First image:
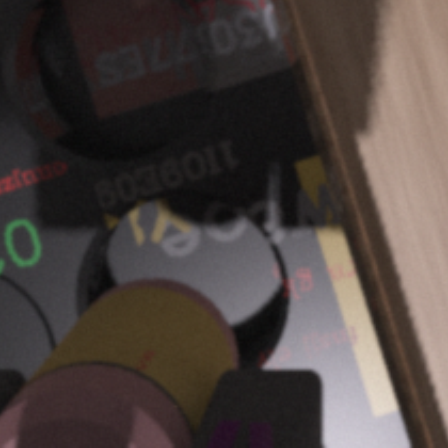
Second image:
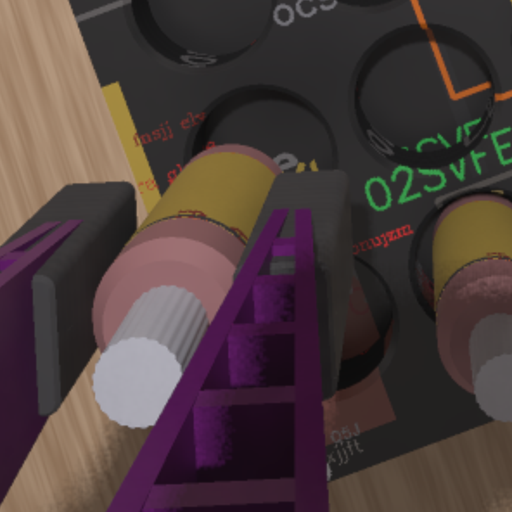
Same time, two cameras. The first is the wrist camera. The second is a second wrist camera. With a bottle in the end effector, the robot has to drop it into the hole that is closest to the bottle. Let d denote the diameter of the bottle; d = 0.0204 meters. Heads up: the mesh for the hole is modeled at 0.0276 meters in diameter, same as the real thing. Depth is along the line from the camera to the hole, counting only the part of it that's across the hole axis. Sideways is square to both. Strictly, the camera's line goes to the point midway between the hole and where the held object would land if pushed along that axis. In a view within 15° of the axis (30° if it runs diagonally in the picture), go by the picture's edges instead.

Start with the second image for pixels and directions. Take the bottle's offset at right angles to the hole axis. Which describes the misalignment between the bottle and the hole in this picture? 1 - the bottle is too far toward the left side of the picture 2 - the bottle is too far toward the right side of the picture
1
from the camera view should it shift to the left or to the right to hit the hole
to the right
